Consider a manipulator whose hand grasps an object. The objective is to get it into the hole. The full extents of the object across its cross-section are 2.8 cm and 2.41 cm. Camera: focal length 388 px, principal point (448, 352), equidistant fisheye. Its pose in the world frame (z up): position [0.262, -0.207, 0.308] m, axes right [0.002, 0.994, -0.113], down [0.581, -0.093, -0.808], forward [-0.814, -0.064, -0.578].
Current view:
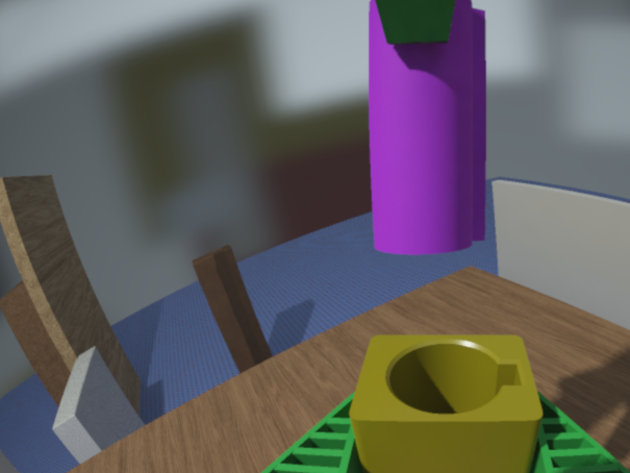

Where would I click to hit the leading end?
(423, 243)
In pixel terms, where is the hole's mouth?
(446, 372)
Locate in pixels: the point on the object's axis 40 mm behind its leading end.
(420, 82)
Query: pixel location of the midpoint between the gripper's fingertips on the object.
(422, 49)
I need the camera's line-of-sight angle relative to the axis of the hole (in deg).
52°
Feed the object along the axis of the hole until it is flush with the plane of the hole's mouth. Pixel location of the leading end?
(425, 322)
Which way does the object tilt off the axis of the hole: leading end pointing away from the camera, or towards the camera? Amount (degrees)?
towards, 8°
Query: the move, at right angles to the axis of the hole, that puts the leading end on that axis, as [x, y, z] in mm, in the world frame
[22.1, 5.7, -0.3]
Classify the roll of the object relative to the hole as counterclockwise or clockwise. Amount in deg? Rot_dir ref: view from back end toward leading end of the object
counterclockwise, 27°
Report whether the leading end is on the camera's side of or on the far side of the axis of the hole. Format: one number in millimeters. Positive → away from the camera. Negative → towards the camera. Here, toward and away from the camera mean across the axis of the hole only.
22
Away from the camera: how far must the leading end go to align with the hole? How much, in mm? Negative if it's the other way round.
-22
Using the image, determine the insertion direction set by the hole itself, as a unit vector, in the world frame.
[0.02, -0.11, -0.99]
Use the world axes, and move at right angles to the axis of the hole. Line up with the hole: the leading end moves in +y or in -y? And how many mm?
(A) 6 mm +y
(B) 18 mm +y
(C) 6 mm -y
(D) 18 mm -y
A
